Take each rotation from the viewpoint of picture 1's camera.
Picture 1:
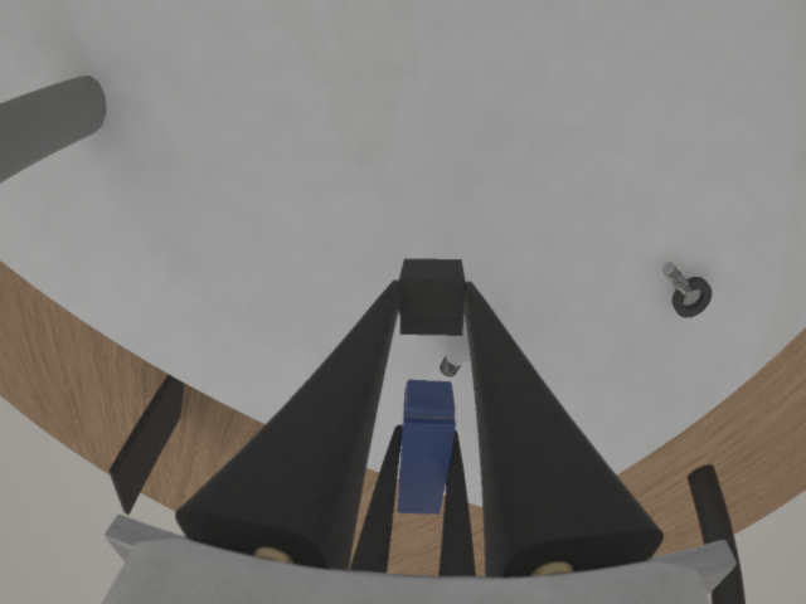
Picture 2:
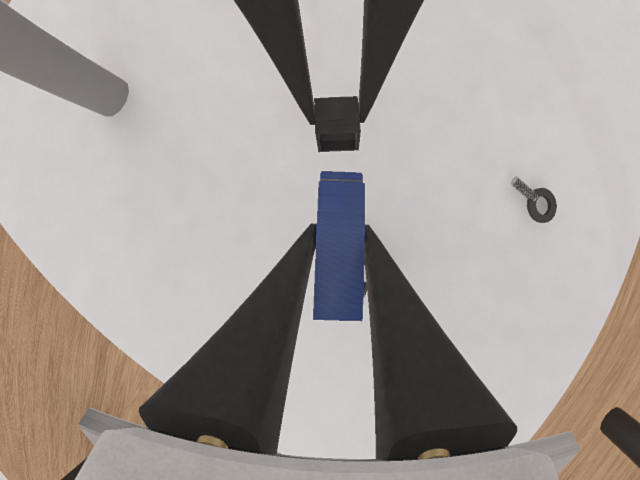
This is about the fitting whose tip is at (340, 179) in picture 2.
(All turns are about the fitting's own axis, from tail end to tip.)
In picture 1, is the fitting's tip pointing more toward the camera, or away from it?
toward
